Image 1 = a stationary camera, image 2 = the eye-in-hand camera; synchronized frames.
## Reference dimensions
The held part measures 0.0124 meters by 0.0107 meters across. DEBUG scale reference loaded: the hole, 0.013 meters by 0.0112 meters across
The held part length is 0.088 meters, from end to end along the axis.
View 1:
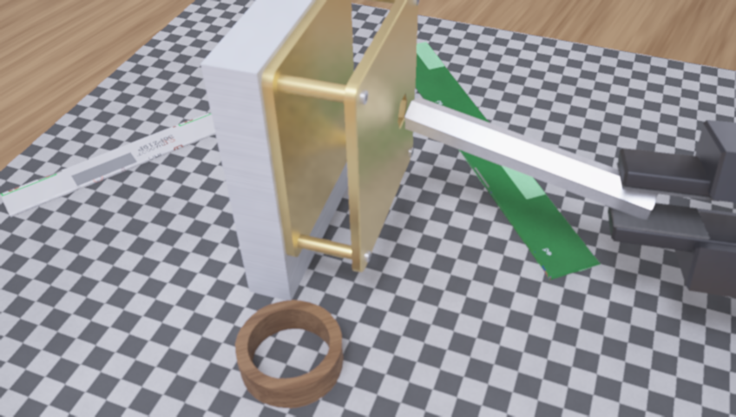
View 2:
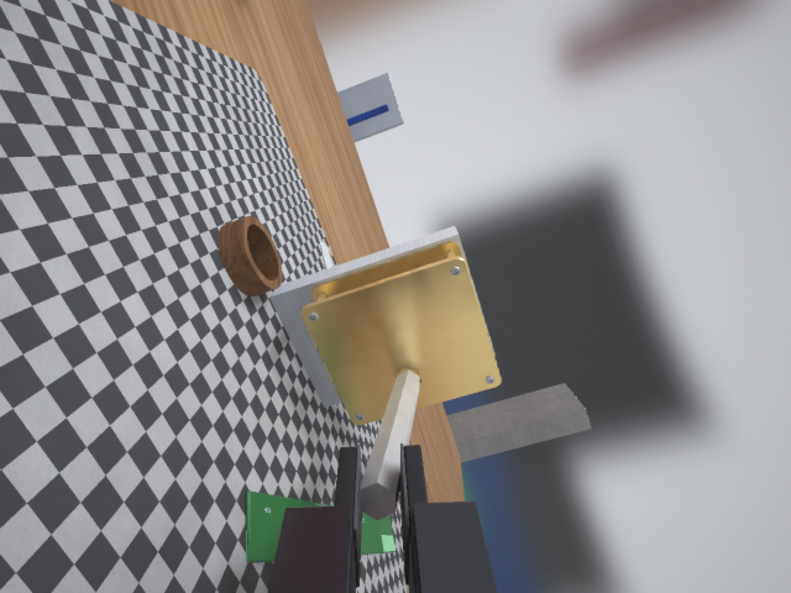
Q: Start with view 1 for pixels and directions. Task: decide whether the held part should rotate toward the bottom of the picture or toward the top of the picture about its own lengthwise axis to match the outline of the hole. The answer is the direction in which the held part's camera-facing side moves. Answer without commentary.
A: down
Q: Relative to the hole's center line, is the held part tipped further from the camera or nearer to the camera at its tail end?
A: nearer
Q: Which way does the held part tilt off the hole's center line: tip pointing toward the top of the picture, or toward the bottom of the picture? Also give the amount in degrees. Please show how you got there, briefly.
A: Tip at [412, 113]
50 mm back along its center line: [542, 161]
If it were straight, that would be at [551, 137]
The difference has a component of 25.0 px toward the bottom of the picture
At about 2.94 px/mm, that's 25.0 / 2.94 = 8.5 mm
Its tail end leans asin(8.5 / 50) = 10° that way, so its tip points toward the top of the picture
So: 10 deg up
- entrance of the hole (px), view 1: [402, 110]
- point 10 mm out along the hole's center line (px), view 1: [429, 115]
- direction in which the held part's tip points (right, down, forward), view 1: [-0.87, -0.38, 0.33]
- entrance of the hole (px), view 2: [407, 379]
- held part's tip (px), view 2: [408, 381]
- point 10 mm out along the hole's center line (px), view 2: [408, 391]
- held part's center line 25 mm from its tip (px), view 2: [402, 404]
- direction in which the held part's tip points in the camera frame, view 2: [0.13, -0.20, 0.97]
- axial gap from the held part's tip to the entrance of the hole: 3.8 mm
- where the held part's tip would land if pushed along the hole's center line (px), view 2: [408, 377]
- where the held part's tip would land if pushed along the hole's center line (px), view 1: [402, 111]
